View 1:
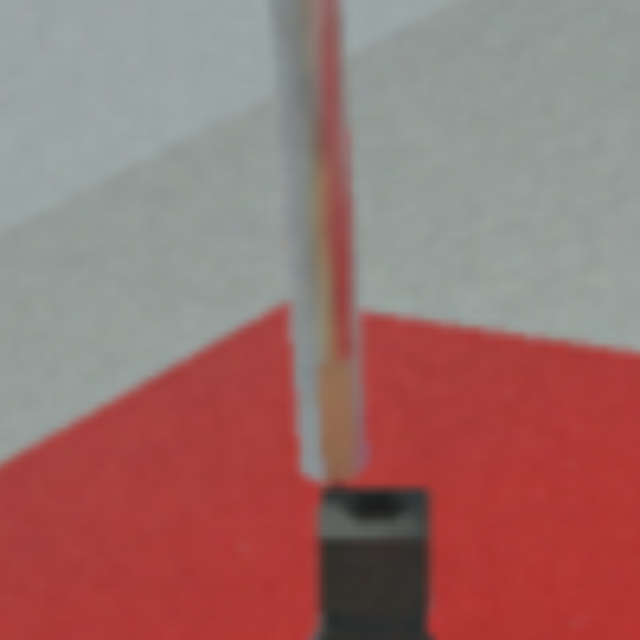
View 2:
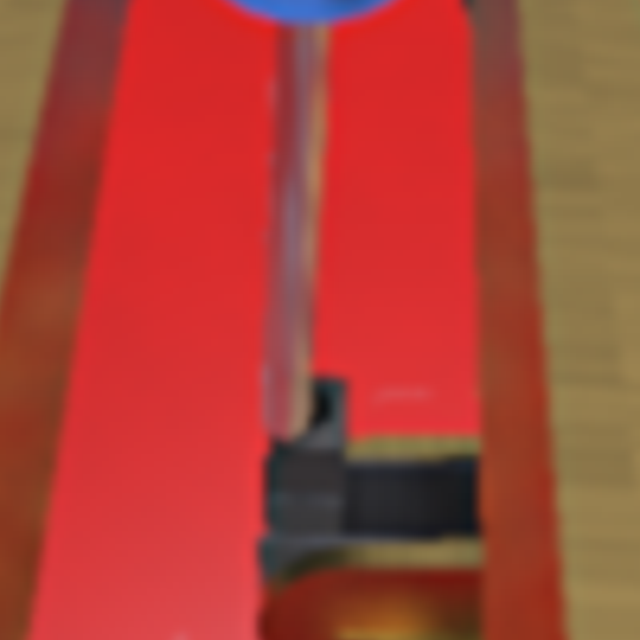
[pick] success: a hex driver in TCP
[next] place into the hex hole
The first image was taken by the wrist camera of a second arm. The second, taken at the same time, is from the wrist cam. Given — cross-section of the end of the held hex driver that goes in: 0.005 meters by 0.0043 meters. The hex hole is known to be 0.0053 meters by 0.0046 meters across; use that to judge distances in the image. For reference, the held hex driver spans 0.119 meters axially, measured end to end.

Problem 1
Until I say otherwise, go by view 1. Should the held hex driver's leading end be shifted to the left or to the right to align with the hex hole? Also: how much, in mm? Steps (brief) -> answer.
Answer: Tip at (334,471), hex hole at (374,507)
Gap along the axis ≈ 1.7 mm
Pushed straight in, it lands at (334,491)
Its miss has a component of 40.0 px to the left
Scale that way ≈ 13.33 px/mm
Offset = 40.0 / 13.33 = 3.0 mm
Answer: 3.0 mm right

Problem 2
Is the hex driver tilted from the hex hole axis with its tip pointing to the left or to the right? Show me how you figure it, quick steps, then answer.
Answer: Tip at (334,471)
30 mm back along its center line: (311,85)
If it were straight, that would be at (334,85)
The difference has a component of 23.3 px to the left
At about 14.48 px/mm, that's 23.3 / 14.48 = 1.6 mm
Its back end leans asin(1.6 / 30) = 3° that way, so its tip points to the right
Answer: right

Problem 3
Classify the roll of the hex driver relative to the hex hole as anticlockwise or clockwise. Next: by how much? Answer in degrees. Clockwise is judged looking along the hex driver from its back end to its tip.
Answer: Hard to tell from this view: somewhere between 3 degrees anticlockwise and 34 degrees anticlockwise. I'd look again from closer, or from another side.

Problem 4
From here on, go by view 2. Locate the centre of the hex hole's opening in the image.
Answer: (310,407)

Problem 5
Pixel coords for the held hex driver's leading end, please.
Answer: (284,420)

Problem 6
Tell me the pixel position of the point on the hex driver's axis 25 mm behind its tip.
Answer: (293,248)

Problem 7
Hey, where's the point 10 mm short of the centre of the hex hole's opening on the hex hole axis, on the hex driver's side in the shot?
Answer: (314,336)

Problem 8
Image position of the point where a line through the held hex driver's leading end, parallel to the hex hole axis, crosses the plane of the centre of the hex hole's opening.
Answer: (284,432)

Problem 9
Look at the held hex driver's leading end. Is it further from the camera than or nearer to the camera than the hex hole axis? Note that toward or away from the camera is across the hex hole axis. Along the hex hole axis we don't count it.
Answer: nearer

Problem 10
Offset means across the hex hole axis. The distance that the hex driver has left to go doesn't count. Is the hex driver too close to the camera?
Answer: Yes.
